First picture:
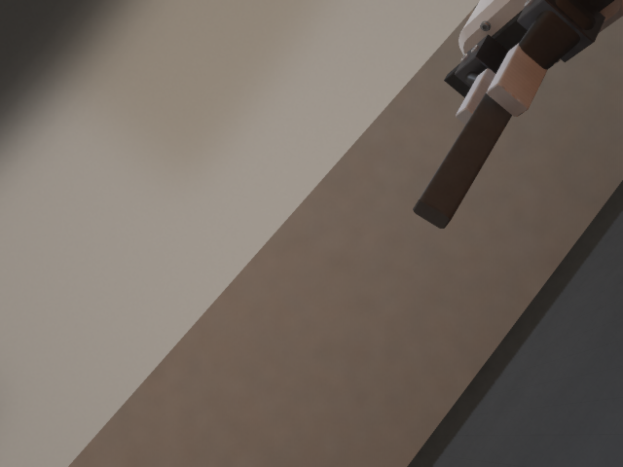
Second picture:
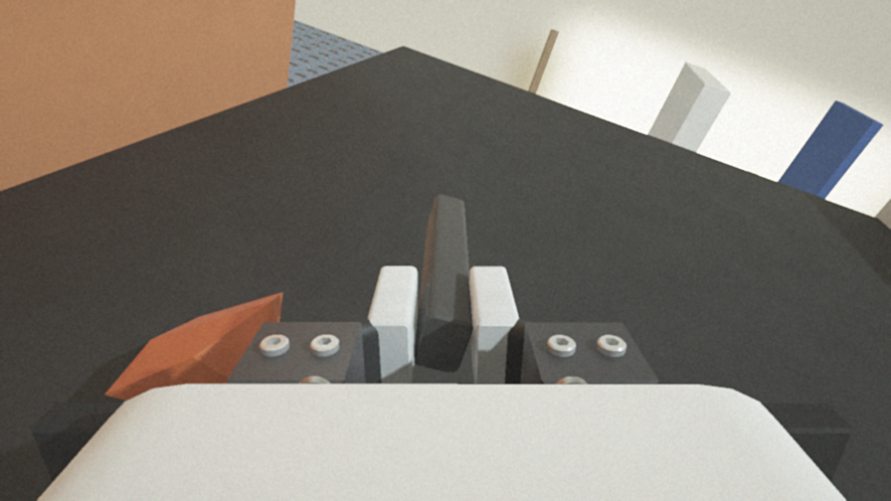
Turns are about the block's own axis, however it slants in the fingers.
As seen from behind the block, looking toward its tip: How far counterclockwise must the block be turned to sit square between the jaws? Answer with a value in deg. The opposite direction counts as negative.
16
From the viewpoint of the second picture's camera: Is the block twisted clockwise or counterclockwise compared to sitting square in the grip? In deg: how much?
16° clockwise
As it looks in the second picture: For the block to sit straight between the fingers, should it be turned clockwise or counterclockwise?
counterclockwise
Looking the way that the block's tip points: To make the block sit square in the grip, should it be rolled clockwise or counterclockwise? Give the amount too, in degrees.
16° counterclockwise
